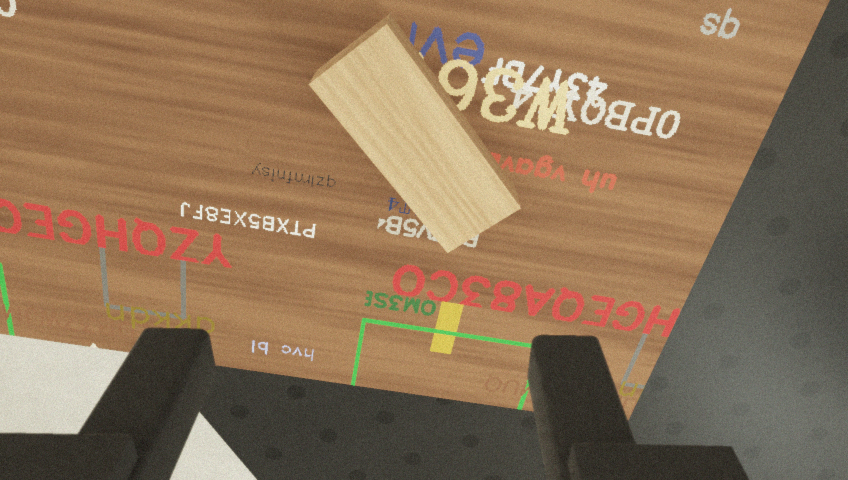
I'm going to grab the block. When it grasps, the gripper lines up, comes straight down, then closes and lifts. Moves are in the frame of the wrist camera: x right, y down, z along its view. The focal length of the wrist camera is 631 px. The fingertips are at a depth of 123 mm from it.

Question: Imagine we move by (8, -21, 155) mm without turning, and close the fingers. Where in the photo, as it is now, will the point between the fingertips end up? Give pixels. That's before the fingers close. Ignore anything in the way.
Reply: (418, 242)

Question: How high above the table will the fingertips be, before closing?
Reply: 12 mm

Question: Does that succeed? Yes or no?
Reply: No

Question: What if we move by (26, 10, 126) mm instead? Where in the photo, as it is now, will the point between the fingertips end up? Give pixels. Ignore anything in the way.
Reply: (464, 320)

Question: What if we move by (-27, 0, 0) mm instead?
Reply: (230, 353)

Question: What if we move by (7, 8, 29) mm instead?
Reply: (411, 364)
